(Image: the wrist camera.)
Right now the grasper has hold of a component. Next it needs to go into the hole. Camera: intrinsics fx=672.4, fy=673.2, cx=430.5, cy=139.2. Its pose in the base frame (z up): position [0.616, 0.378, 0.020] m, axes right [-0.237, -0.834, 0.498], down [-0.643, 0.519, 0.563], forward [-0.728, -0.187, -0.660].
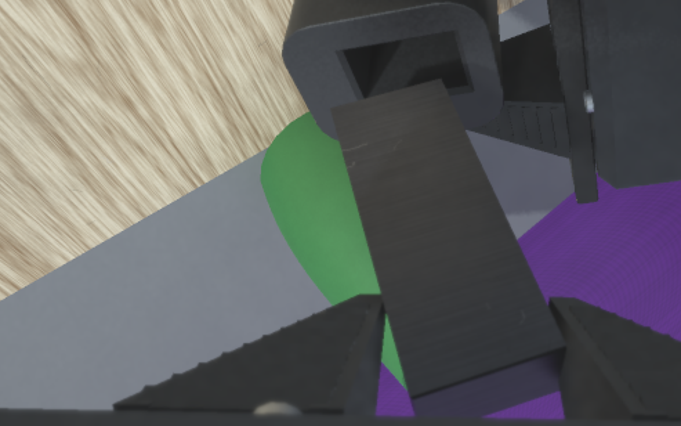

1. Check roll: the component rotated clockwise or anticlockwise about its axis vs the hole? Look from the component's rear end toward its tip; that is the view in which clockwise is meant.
Clockwise

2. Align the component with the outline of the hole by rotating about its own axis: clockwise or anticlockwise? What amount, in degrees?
Anticlockwise, 8 degrees

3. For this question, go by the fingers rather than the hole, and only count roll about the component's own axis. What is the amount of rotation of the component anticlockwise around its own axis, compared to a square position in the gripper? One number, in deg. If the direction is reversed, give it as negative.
+6

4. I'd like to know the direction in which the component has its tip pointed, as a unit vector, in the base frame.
[0.01, -0.25, -0.97]

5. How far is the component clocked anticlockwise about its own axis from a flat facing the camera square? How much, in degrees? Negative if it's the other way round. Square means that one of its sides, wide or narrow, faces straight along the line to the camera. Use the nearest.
-6

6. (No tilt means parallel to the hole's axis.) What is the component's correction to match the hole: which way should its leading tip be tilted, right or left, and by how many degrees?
Right, 17 degrees

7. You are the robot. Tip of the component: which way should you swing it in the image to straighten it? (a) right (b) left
a

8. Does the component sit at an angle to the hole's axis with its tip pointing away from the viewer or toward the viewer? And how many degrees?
Away, 6 degrees

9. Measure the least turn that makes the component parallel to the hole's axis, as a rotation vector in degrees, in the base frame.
[-18, 0, 0]

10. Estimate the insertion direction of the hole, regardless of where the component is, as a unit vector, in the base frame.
[0.00, -0.53, -0.85]

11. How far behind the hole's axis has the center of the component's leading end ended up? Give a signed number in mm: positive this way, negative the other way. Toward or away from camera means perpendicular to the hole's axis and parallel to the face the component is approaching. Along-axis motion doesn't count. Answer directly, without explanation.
-1

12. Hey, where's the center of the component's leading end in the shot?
[390, 117]

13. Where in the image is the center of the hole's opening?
[406, 72]

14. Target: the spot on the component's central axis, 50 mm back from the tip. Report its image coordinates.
[474, 347]

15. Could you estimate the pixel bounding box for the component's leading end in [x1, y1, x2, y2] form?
[329, 77, 446, 155]

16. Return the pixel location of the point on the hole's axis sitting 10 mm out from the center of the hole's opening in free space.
[404, 106]

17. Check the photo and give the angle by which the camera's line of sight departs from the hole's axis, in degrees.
43 degrees

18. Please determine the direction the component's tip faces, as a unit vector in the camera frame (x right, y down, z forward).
[-0.28, -0.68, 0.68]

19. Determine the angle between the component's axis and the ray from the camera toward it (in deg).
44 degrees

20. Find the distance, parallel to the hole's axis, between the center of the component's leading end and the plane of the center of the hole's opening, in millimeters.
14 mm

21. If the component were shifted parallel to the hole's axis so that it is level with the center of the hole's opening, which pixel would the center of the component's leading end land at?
[394, 67]
